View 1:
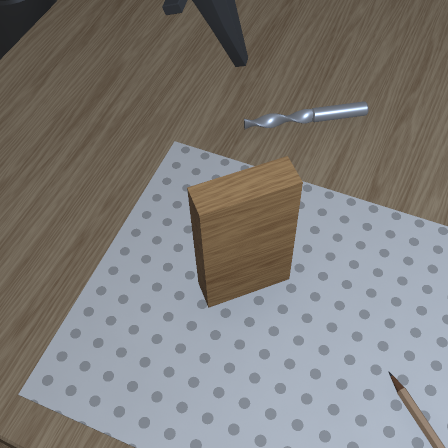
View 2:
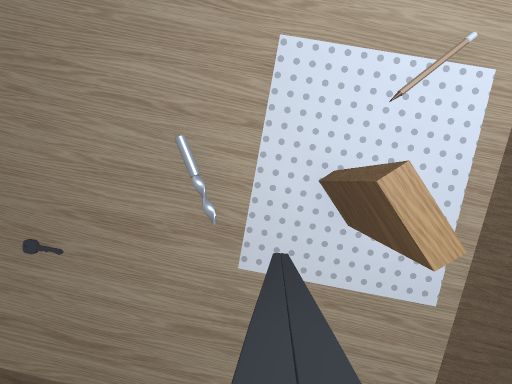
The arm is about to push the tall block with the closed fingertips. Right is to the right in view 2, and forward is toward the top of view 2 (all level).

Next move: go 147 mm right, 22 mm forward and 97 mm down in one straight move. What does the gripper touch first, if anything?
The tall block
